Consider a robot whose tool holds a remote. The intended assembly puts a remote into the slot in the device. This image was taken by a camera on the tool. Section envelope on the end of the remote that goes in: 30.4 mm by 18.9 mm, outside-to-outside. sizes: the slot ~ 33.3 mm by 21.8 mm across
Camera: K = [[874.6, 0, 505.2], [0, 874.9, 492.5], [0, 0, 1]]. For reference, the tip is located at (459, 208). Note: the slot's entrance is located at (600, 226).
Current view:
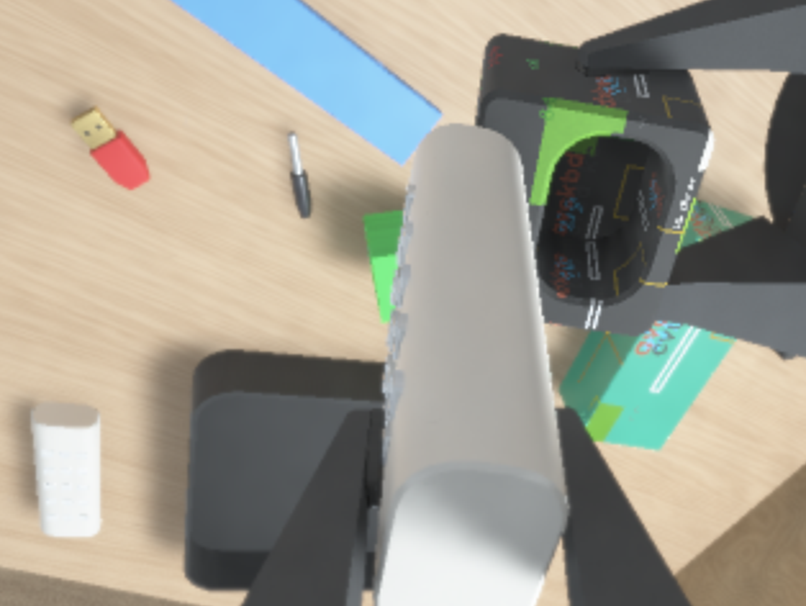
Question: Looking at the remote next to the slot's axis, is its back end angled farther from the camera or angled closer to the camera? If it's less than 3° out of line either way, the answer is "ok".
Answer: ok
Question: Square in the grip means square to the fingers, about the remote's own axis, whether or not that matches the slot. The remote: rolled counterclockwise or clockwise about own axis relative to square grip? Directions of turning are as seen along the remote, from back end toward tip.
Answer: clockwise
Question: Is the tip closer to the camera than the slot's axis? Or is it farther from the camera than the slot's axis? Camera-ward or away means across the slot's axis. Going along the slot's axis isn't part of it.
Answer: closer
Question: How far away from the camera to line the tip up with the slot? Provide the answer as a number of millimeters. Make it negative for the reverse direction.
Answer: 8
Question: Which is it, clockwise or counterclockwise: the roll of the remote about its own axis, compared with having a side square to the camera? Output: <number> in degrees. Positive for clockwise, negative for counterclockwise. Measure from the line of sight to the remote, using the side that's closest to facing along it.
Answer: 11.8
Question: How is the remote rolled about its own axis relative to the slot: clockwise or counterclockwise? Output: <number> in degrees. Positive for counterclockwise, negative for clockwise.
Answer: -3.6
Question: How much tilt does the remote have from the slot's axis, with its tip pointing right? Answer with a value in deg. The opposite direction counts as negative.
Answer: -3.5
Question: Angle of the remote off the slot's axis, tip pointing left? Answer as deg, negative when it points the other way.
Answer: 3.5
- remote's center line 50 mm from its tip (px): (462, 380)
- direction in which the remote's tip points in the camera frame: [-0.05, -0.70, 0.71]
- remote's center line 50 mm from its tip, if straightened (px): (440, 382)
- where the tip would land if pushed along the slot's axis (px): (461, 192)
